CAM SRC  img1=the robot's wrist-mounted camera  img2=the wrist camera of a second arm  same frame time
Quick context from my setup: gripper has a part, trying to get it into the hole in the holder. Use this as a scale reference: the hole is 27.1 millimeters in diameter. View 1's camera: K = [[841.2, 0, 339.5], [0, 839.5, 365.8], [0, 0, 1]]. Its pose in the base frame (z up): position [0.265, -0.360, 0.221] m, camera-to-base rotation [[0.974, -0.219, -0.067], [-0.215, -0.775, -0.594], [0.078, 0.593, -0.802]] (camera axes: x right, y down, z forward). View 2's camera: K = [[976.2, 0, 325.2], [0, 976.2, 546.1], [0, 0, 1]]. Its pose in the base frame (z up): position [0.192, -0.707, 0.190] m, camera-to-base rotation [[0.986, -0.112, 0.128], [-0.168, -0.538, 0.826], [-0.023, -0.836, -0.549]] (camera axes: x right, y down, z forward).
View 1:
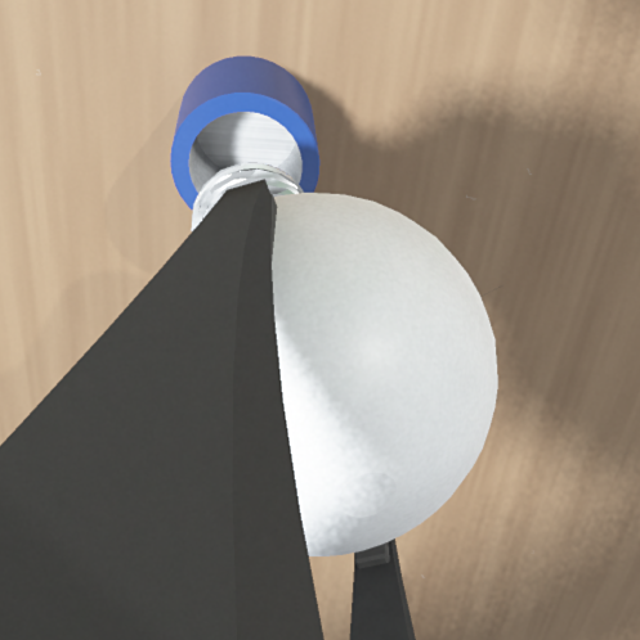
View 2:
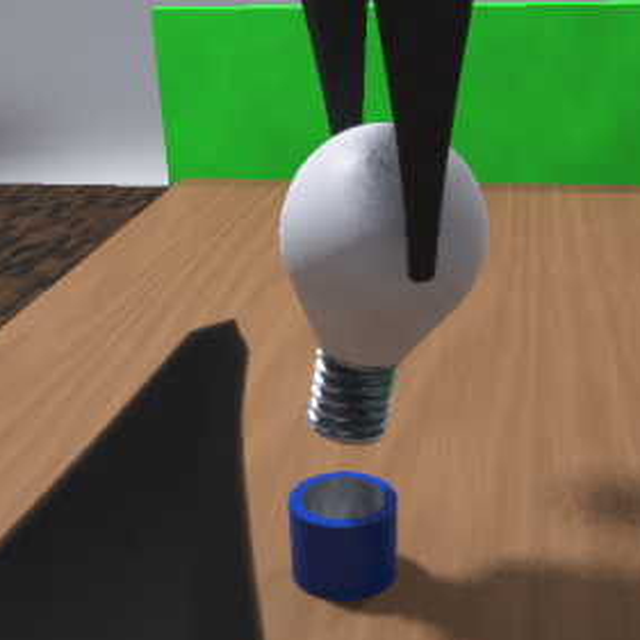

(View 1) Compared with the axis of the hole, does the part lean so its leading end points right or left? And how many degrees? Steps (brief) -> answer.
Leading end at x=249, y=216
50 mm back along its center line: x=303, y=342
If it were straight, that would be at x=247, y=350
The difference has a component of 55.4 px right
At about 5.94 px/mm, that's 55.4 / 5.94 = 9.3 mm
Its rear end leans asin(9.3 / 50) = 11° that way, so its leading end points left
So: 11° left

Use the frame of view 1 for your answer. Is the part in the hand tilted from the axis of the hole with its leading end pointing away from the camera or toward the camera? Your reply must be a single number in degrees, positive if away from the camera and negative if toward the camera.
1
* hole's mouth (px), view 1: x=245, y=167
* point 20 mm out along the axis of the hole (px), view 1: x=244, y=203
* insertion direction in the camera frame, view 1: [-0.08, -0.59, 0.80]
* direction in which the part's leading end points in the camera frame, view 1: [-0.26, -0.57, 0.78]
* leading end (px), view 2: x=345, y=426
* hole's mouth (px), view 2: x=342, y=497
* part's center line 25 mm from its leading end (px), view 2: x=360, y=351
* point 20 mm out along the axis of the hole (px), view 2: x=342, y=442
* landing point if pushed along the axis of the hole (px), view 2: x=346, y=498
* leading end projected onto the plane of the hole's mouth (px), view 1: x=250, y=168
